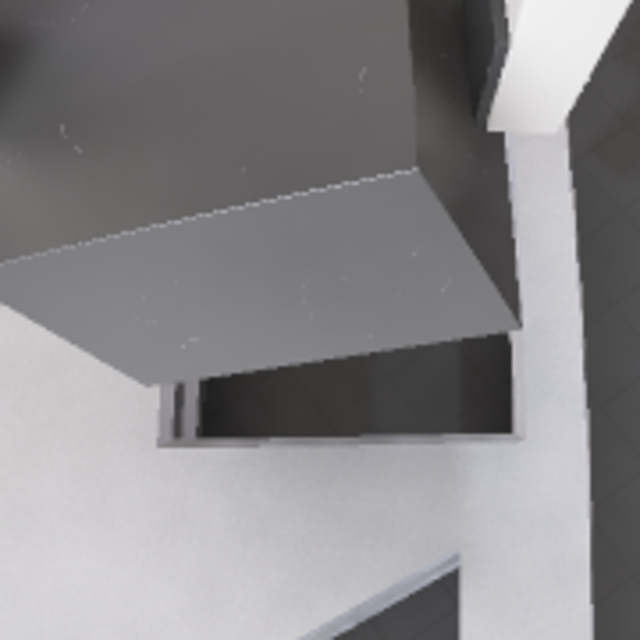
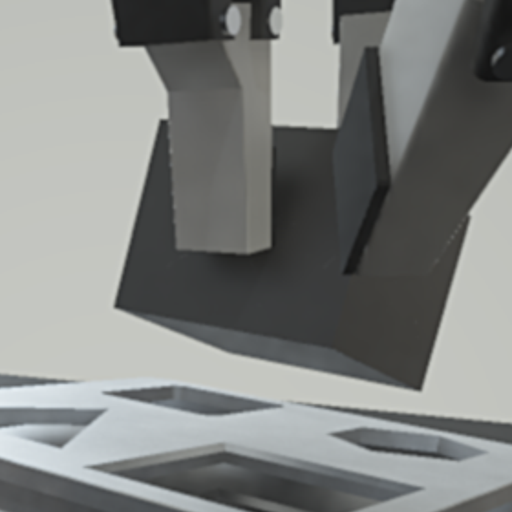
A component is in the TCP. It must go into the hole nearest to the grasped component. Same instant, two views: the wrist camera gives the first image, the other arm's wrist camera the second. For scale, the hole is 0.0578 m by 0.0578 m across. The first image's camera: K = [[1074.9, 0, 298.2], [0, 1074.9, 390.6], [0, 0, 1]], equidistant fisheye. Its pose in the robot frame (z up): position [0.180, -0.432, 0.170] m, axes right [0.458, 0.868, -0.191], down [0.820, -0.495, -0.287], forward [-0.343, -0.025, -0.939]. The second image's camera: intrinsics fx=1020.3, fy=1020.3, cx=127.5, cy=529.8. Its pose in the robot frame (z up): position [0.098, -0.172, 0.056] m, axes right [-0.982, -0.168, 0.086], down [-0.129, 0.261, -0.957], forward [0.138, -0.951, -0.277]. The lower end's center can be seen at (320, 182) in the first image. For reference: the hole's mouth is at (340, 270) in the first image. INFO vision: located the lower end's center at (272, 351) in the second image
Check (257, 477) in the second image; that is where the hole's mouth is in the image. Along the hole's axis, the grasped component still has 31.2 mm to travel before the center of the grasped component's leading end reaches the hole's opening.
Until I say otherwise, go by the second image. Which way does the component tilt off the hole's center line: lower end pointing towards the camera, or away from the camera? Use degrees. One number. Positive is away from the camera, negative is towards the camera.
-10.6
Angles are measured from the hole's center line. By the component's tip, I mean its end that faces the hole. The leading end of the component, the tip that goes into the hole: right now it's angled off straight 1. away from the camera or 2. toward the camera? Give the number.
2
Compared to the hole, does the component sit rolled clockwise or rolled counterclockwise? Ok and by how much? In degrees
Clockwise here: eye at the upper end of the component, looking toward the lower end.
2.3 degrees counterclockwise
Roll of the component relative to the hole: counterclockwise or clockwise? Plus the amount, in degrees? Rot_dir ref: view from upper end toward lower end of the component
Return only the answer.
2.3 degrees counterclockwise
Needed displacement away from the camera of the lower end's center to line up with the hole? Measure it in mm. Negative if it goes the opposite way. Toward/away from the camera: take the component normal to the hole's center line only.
+2
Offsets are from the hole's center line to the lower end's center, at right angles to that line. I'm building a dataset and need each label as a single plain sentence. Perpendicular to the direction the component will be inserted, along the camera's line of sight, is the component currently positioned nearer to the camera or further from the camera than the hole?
It is positioned nearer to the camera.
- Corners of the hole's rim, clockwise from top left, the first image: (190, 138), (500, 117), (514, 429), (168, 437)
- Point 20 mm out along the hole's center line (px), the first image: (320, 220)
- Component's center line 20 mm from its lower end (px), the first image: (261, 113)
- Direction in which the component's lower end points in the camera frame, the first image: [0.41, 0.30, 0.86]
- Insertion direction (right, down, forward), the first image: [0.19, 0.29, 0.94]
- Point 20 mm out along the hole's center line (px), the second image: (267, 397)
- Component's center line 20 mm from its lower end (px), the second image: (294, 267)
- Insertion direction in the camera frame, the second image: [-0.09, 0.96, 0.28]
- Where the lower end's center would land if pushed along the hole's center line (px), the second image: (256, 479)
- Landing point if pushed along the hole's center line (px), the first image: (351, 266)
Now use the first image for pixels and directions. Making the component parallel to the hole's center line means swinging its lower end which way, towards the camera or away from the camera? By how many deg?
5.9 degrees away
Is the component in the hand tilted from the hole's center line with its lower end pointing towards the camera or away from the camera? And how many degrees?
5.9 degrees towards
